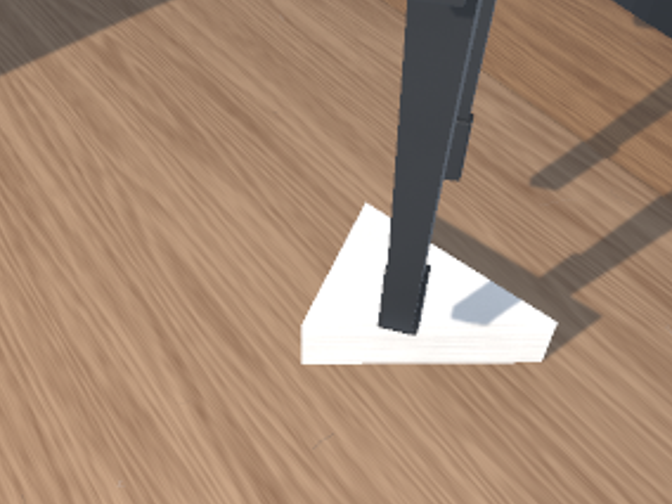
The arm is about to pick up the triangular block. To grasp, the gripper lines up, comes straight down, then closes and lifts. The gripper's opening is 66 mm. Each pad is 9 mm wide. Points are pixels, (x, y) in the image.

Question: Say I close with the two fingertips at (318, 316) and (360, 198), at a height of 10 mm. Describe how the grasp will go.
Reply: A finger hits the triangular block on the way in.
